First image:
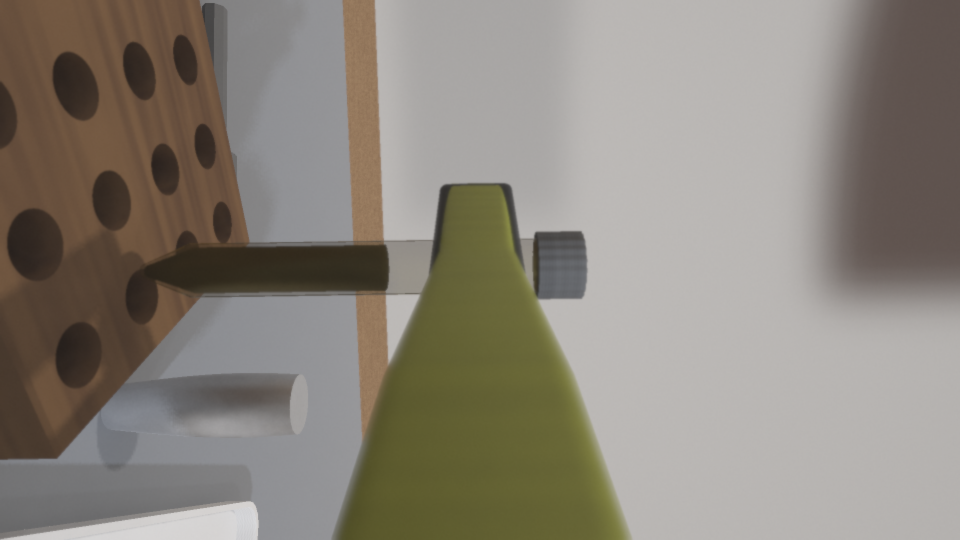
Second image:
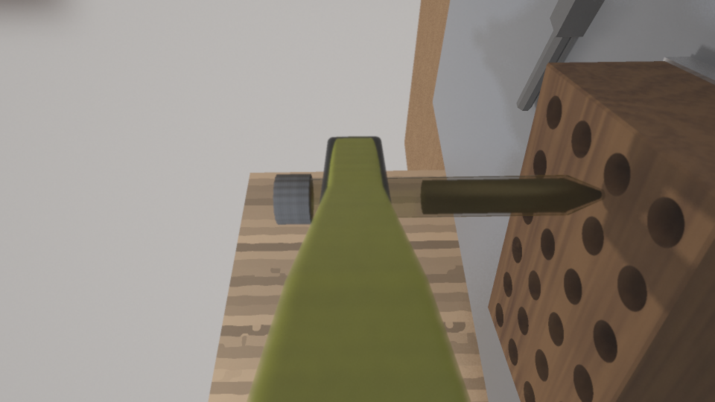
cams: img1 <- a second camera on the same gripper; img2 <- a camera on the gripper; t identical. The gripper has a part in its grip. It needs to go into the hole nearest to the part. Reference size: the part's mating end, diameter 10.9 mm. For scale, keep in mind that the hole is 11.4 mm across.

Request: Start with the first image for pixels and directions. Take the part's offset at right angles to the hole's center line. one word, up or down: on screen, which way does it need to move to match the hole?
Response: down

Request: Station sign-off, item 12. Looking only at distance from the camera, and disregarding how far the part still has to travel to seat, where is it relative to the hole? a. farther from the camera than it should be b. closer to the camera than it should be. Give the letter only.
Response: b

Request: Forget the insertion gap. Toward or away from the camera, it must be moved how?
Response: Away from the camera

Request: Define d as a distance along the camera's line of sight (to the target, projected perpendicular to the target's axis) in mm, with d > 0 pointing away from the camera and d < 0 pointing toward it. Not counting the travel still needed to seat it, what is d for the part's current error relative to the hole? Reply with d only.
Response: -3.1
